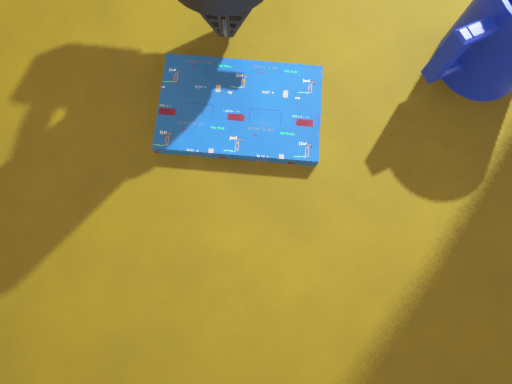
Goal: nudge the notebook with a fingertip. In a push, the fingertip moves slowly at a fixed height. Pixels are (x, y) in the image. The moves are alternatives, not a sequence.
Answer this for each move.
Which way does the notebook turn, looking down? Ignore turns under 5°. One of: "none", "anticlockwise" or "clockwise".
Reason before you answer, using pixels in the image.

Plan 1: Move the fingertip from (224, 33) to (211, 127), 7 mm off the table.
Center of mass: (240, 108)
Looking along the push, its line passes 21 mm right of the center of mass.
Pushing on the right turns it counterclockwise.
Answer: anticlockwise

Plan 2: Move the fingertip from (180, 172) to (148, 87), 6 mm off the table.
Center of mass: (240, 108)
Looking along the push, its line passes 63 mm left of the center of mass.
Pushing on the left turns it clockwise.
Answer: clockwise

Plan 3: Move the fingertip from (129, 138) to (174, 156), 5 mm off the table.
Center of mass: (240, 108)
Looking along the push, its line passes 57 mm right of the center of mass.
Pushing on the right turns it counterclockwise.
Answer: anticlockwise

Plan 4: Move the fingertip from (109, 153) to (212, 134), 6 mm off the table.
Center of mass: (240, 108)
Looking along the push, its line passes 18 mm right of the center of mass.
Pushing on the right turns it counterclockwise.
Answer: anticlockwise

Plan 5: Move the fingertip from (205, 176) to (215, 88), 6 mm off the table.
Center of mass: (240, 108)
Looking along the push, its line passes 21 mm left of the center of mass.
Pushing on the left turns it clockwise.
Answer: clockwise

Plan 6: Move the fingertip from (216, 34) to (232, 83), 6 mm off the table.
Center of mass: (240, 108)
The line of the push goes through the center of mass.
That leaves almost no lever to turn it.
Answer: none
